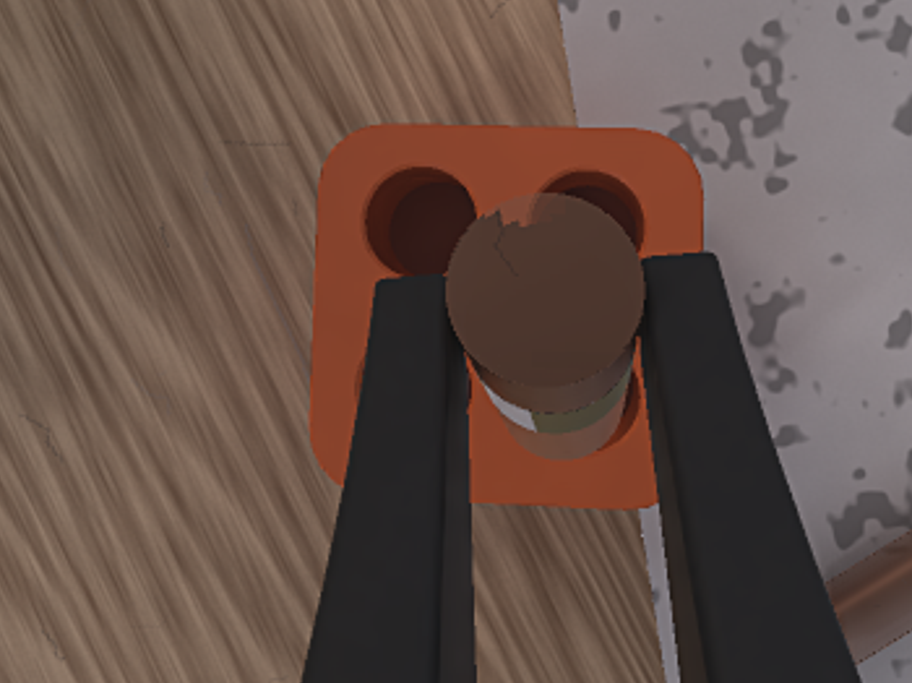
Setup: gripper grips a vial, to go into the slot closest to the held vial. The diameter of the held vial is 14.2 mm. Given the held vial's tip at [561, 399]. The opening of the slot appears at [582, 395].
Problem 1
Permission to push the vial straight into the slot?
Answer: Not yet. Tilt the vial's tail end 11 degrees toward the bottom of the picture, pivoting on its tip. Shift the vial 2.5 mm to the right and 2.8 mm toward the bottom of the picture. Then slide it straight in.
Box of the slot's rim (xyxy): [525, 338, 640, 453]
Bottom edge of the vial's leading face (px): [561, 455]
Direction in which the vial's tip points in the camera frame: [0.12, 0.23, 0.96]
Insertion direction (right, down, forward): [0.11, 0.04, 0.99]
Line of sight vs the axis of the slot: 4 degrees
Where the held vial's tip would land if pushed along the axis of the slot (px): [565, 376]
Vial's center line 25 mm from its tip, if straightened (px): [557, 416]
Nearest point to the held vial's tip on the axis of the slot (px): [583, 423]
